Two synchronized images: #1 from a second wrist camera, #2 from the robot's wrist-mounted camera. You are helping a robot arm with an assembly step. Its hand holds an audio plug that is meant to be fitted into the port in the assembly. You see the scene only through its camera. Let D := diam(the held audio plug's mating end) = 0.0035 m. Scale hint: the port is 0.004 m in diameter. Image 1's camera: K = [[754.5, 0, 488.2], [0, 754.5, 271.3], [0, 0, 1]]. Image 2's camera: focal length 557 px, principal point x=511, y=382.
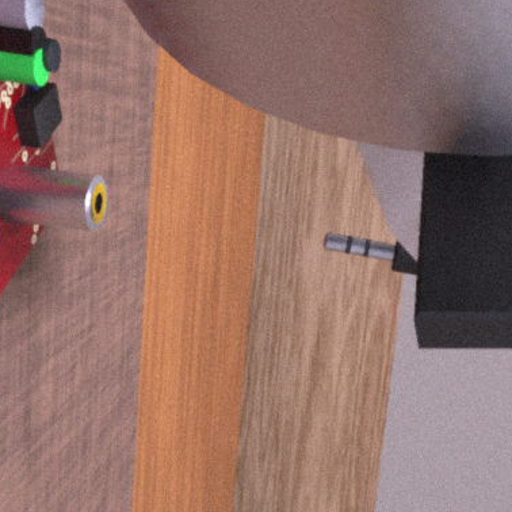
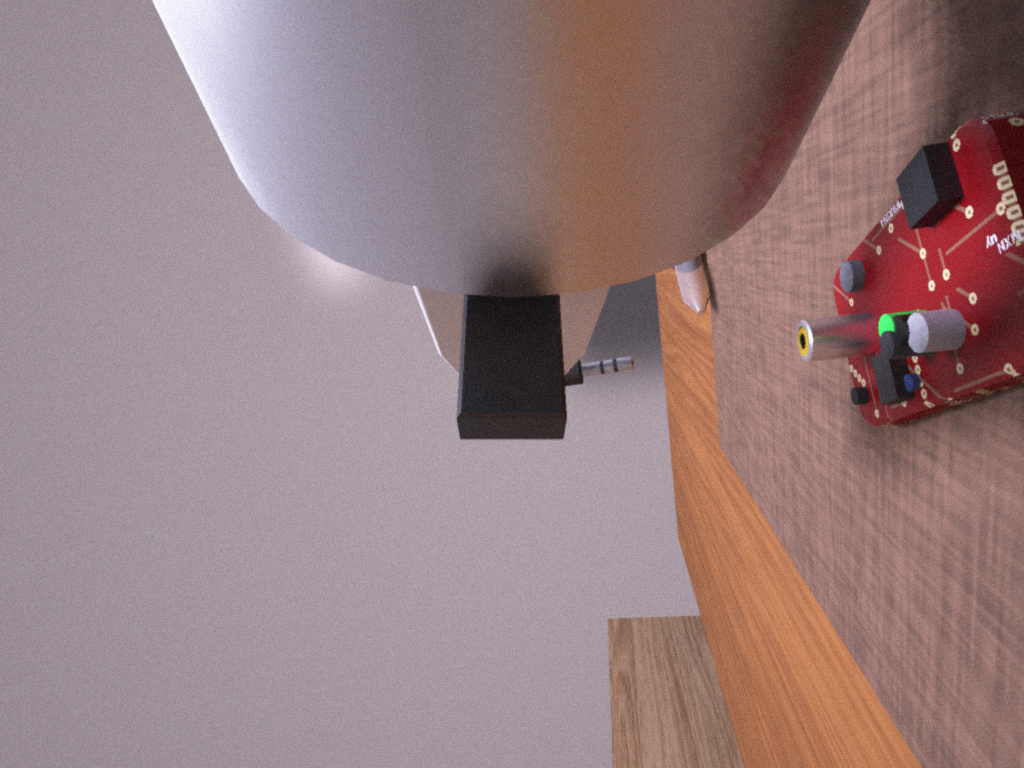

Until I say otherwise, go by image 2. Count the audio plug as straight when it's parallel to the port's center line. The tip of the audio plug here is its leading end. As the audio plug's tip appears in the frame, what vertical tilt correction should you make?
Tip tilted down
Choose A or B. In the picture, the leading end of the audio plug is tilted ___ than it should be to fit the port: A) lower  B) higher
B
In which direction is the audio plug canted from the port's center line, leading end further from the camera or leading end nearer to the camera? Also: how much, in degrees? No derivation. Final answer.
5° nearer
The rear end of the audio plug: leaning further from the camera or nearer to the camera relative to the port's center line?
further
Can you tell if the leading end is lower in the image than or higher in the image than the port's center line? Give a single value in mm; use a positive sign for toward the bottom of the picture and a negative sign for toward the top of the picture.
+1
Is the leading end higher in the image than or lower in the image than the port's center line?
lower
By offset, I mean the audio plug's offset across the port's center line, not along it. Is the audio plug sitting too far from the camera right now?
Yes
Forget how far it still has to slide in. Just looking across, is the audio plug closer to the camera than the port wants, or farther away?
farther away
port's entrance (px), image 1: x=98, y=203
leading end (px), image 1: x=324, y=240
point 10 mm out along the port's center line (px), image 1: x=156, y=210
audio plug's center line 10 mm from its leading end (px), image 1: x=375, y=249
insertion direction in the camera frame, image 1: [-0.98, -0.11, -0.17]
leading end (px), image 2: x=633, y=362
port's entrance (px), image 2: x=803, y=341
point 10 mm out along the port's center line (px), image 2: x=759, y=346
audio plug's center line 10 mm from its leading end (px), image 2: x=595, y=368
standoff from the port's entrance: 40 mm
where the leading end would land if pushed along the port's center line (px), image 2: x=799, y=344
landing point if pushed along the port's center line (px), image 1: x=100, y=214
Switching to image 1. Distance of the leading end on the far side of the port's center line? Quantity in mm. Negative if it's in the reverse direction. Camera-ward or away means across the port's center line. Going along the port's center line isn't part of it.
+1
